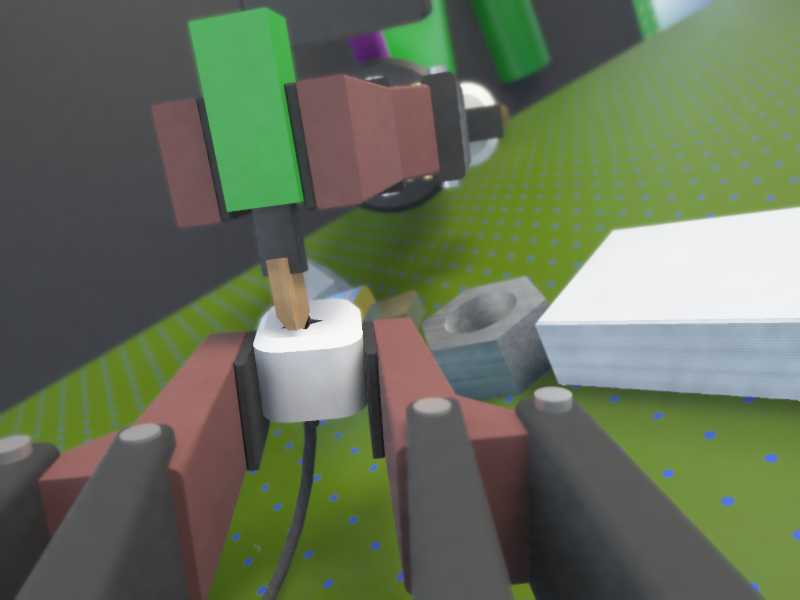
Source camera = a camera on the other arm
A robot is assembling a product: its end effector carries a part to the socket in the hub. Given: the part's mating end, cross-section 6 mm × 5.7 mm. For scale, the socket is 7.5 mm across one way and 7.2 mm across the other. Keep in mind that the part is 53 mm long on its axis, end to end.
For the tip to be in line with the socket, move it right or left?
Right

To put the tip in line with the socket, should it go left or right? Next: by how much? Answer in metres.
0.001 m right

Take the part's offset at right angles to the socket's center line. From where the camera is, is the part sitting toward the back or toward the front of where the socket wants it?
front

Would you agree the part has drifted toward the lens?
Yes

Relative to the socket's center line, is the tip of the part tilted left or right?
Right

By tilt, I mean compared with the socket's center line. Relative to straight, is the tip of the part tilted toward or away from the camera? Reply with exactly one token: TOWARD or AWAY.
TOWARD

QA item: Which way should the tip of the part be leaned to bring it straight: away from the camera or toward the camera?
The tip should be leaned 5° away from the camera.

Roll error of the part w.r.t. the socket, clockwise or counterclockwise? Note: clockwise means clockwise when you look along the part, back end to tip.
Clockwise

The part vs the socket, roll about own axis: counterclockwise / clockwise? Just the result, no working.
Clockwise
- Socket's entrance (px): (300, 322)
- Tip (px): (296, 328)
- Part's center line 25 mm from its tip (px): (270, 191)
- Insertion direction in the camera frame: [0.06, 0.95, 0.31]
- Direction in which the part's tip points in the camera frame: [0.14, 0.96, 0.24]
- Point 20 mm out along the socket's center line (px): (289, 219)
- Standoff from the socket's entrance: 0.001 m
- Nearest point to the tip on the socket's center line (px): (300, 318)
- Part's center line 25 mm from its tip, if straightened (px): (281, 191)
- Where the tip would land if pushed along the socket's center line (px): (296, 332)
